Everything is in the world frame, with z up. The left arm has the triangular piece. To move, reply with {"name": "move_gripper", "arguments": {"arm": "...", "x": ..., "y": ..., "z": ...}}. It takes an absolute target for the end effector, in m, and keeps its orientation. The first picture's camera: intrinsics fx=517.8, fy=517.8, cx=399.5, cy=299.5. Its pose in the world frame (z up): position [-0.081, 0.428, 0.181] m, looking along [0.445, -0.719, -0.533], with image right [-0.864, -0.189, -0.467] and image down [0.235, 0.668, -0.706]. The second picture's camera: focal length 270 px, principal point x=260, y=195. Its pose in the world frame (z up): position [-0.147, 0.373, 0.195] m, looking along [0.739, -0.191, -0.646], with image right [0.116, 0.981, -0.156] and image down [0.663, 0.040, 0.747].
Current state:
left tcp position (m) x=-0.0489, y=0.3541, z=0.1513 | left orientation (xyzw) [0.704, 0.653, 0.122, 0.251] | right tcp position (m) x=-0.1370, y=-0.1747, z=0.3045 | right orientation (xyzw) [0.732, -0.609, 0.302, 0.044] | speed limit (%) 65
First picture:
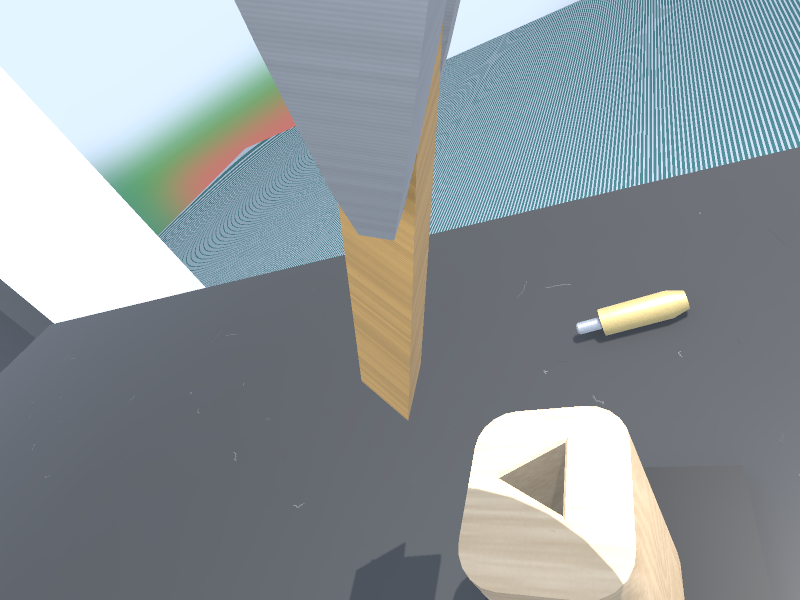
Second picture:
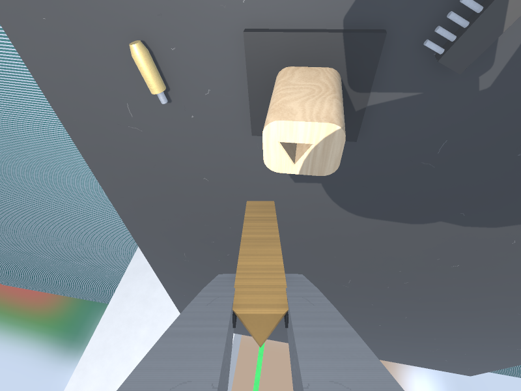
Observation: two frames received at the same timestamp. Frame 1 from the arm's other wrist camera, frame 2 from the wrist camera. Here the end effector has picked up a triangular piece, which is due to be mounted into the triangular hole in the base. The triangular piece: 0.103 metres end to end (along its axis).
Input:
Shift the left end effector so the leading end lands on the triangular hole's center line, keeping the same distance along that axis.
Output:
{"name": "move_gripper", "arguments": {"arm": "left", "x": -0.0865, "y": 0.3772, "z": 0.1513}}
